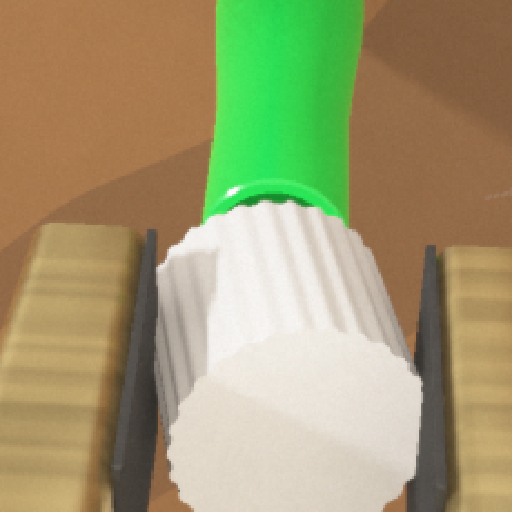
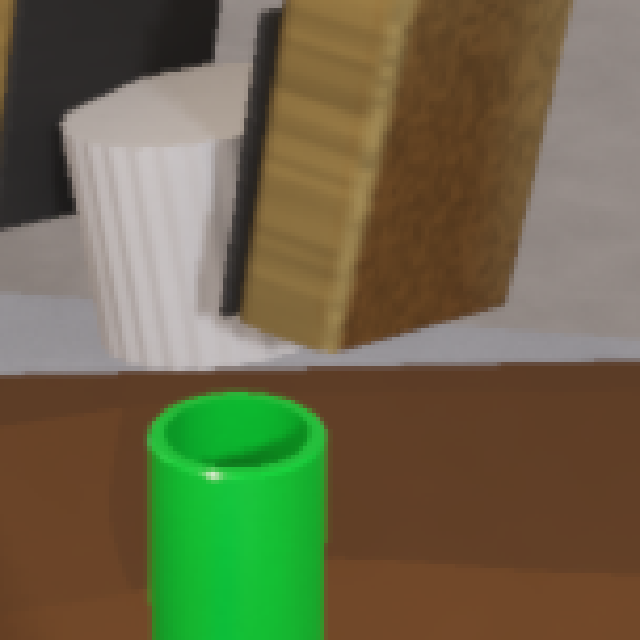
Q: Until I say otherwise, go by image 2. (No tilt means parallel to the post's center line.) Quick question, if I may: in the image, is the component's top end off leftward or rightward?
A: It is off 9° leftward.
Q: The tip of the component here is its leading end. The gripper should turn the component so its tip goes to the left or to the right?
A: So the tip goes to the left.
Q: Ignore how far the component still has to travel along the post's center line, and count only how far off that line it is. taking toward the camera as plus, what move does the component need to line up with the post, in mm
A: -1 mm
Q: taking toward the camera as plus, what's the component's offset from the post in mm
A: +1 mm
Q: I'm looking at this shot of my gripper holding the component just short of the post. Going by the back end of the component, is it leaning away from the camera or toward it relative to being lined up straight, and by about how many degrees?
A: Away from the camera, 8°
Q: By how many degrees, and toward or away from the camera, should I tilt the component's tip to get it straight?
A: 8 degrees, away from the camera.
